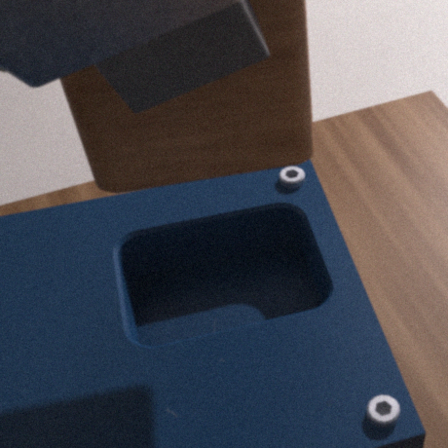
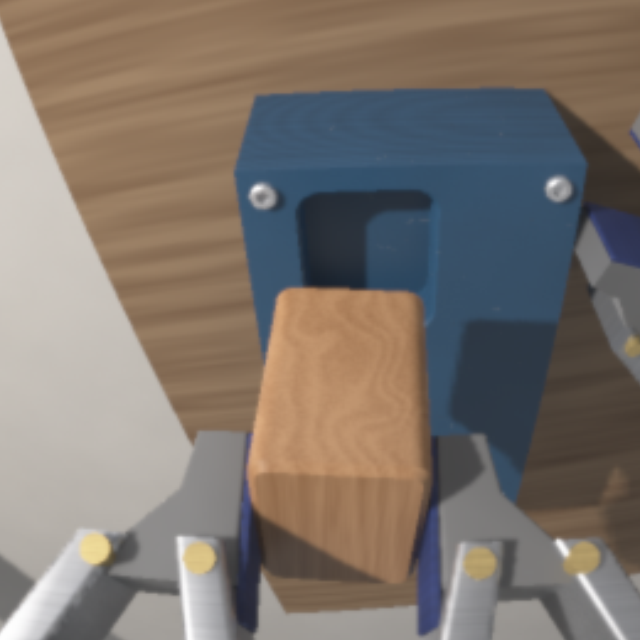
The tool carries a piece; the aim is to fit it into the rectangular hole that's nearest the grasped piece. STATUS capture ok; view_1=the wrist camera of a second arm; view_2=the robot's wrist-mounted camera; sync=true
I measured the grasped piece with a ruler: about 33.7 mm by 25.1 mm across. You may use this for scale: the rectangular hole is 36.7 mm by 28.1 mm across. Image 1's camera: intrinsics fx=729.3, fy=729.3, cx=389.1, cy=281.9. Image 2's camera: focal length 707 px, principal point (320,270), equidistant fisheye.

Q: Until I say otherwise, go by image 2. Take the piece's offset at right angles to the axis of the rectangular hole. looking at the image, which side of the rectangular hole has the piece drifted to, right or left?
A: left

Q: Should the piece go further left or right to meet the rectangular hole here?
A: right

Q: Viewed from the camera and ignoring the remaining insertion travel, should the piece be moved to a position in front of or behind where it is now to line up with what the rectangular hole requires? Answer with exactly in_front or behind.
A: behind

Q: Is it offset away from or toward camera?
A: Toward

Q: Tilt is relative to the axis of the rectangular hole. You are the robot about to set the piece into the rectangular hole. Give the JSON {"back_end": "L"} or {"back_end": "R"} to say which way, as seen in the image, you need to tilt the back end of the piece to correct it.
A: {"back_end": "R"}

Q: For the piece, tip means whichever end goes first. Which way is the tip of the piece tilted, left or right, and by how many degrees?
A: Right, 2 degrees

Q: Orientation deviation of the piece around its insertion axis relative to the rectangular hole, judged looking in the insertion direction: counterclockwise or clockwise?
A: clockwise

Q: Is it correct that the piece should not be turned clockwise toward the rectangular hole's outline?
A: Yes
